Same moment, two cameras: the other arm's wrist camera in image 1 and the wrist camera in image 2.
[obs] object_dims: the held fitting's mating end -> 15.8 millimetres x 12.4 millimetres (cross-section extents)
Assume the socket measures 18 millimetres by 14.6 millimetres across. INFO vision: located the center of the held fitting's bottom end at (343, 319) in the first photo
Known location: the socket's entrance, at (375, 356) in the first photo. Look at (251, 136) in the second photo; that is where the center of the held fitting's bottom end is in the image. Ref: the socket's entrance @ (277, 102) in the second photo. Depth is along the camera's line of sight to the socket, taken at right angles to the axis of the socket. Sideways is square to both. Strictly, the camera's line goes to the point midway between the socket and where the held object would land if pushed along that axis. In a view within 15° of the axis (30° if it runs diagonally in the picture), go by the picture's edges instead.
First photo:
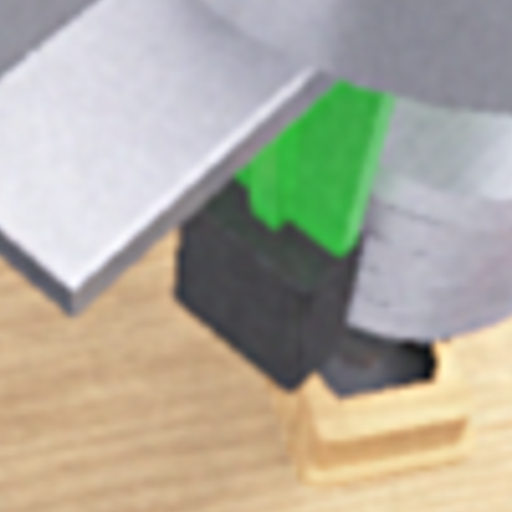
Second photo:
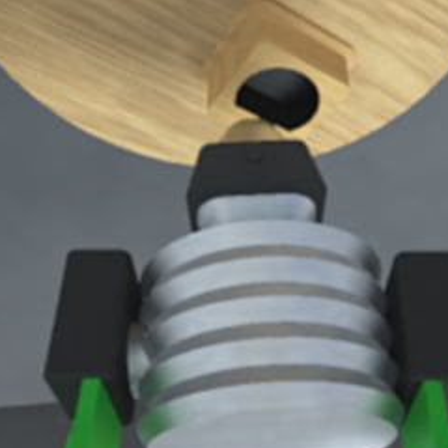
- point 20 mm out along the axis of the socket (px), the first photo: (399, 284)
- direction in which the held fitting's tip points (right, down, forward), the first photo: [-0.10, 0.60, 0.79]
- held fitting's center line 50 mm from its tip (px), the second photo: (267, 377)
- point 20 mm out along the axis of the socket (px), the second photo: (280, 175)
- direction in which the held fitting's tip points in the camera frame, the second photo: [-0.06, -0.90, 0.43]
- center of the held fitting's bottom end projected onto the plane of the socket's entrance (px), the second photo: (250, 89)
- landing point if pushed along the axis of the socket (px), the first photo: (330, 365)

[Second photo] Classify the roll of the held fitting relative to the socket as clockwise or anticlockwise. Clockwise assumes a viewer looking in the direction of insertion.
anticlockwise

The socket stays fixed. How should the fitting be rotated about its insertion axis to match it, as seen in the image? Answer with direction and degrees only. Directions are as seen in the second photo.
clockwise 33 degrees

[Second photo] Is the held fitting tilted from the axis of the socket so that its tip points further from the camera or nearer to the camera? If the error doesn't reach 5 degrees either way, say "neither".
neither

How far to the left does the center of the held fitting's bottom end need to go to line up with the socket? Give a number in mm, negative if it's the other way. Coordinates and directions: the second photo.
-5.5

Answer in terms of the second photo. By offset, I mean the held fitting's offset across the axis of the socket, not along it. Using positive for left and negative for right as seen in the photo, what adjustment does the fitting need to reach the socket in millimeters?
-5.5 mm

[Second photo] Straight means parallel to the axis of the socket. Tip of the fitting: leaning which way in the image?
Left

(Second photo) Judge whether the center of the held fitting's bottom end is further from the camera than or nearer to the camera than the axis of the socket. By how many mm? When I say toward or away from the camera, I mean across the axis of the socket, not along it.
nearer, 3.8 mm

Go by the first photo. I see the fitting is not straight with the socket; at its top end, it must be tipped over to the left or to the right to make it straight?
It must be tipped to the left.

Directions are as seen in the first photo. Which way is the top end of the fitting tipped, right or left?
It's tipped right.
